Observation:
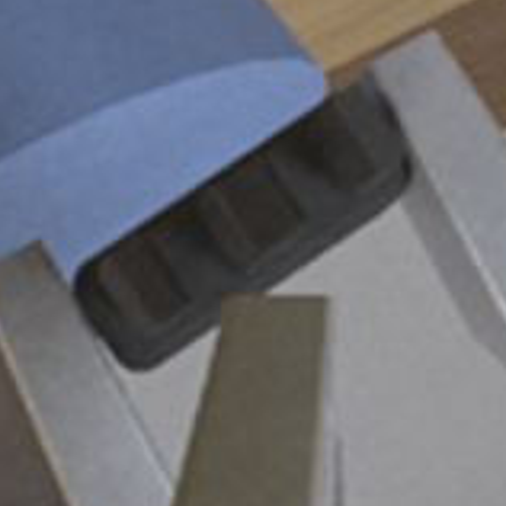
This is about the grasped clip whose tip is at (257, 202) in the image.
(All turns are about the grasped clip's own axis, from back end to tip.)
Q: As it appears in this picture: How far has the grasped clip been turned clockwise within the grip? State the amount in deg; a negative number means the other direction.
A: -6

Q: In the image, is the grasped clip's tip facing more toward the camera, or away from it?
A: Toward

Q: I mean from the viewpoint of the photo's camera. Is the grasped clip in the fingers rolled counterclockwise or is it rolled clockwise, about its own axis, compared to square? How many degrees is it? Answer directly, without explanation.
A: 6° counterclockwise

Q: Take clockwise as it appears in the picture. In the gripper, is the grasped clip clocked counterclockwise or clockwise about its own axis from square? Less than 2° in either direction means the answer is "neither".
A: Counterclockwise
